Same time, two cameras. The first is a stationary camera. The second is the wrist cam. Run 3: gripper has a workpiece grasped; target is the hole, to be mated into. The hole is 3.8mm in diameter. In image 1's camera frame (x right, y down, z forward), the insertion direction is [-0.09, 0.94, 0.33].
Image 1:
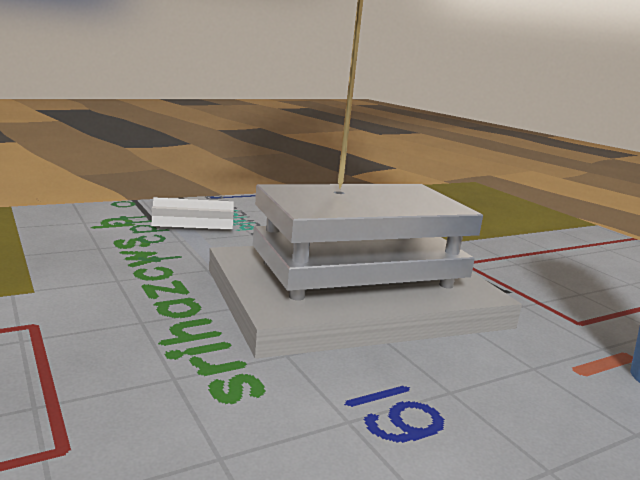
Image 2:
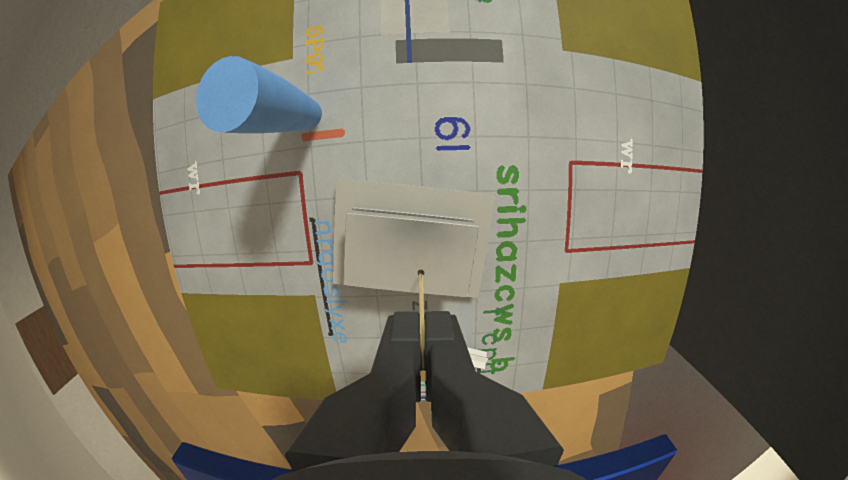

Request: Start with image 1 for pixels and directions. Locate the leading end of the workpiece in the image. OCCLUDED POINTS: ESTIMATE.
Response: (339, 189)

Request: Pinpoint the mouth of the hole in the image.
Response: (339, 192)

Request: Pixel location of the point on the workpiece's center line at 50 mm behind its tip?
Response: (356, 37)

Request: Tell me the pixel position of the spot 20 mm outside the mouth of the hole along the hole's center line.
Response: (345, 135)

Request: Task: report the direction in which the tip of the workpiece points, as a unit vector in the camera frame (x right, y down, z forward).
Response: [-0.09, 0.94, 0.33]

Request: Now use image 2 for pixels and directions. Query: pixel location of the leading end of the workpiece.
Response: (420, 273)

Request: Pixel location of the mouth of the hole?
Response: (420, 272)

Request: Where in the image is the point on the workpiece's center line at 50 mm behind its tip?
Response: (422, 323)

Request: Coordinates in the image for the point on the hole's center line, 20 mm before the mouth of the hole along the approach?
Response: (421, 289)

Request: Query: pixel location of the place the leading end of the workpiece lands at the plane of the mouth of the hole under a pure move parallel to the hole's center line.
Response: (420, 272)

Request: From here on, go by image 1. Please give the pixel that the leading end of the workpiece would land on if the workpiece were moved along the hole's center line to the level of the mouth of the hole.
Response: (339, 192)
